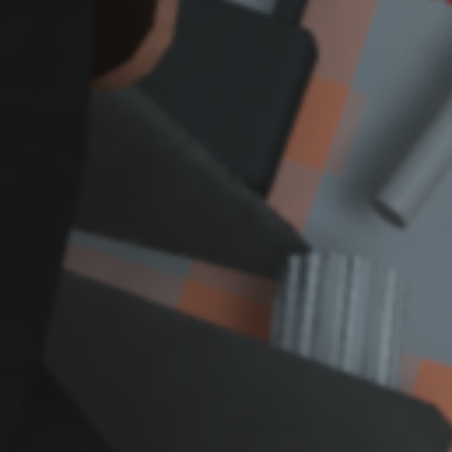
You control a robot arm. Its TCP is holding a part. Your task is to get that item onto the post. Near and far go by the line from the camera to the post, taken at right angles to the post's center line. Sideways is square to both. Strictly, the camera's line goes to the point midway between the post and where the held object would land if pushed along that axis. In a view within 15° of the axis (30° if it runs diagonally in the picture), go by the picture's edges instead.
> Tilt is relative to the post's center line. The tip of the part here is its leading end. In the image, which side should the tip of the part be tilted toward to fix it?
Right

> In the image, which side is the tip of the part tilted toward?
Left
